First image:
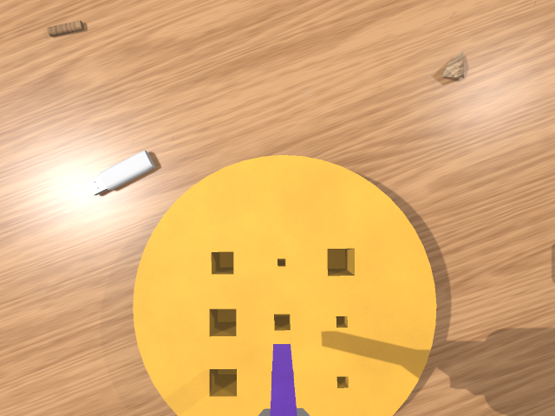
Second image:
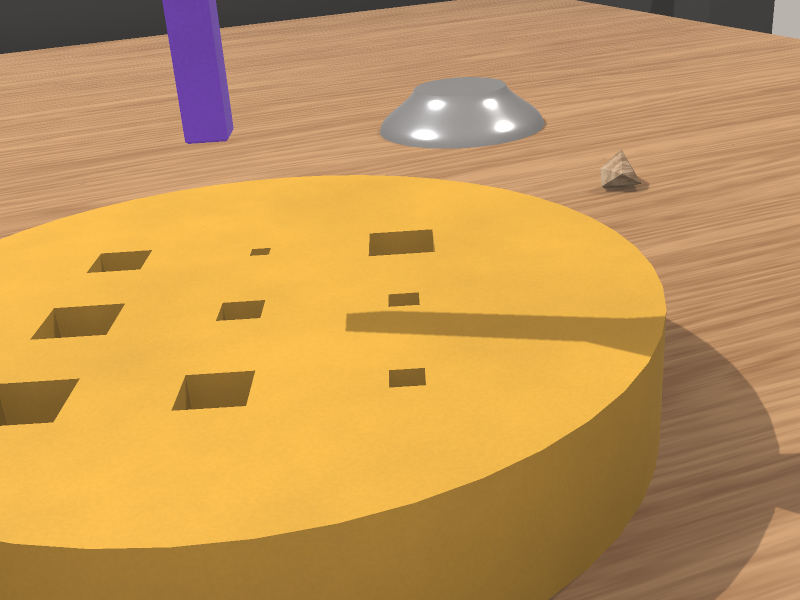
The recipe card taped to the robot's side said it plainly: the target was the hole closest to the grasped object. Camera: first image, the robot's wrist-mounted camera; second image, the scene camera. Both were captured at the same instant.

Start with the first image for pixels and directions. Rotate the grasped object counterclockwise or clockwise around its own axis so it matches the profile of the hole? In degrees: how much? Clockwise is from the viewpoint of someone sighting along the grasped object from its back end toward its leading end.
1 degree clockwise
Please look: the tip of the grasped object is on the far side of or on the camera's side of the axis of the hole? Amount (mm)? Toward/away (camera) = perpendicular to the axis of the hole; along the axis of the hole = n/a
3 mm to the far side
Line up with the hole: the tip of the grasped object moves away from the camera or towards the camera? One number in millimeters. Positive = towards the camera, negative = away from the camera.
3
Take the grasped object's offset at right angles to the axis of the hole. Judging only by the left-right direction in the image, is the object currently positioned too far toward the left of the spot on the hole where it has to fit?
Yes
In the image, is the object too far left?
Yes
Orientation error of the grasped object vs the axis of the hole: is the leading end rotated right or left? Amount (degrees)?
0 degrees
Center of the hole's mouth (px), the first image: (282, 322)
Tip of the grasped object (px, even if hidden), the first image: (282, 352)
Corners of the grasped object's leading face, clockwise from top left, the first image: (274, 344), (289, 344), (289, 359), (274, 360)
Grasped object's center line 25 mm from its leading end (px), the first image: (282, 372)
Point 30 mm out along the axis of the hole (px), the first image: (282, 337)
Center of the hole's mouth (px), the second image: (241, 310)
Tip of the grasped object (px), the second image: (210, 137)
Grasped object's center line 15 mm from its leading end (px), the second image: (200, 70)
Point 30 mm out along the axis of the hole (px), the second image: (224, 194)
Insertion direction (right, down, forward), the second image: [0.07, 0.91, 0.41]
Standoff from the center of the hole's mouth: 44 mm
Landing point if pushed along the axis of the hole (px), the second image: (236, 316)
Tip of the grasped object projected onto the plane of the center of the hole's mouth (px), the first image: (281, 327)
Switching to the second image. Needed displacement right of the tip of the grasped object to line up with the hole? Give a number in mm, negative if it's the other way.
1
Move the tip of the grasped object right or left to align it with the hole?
Right
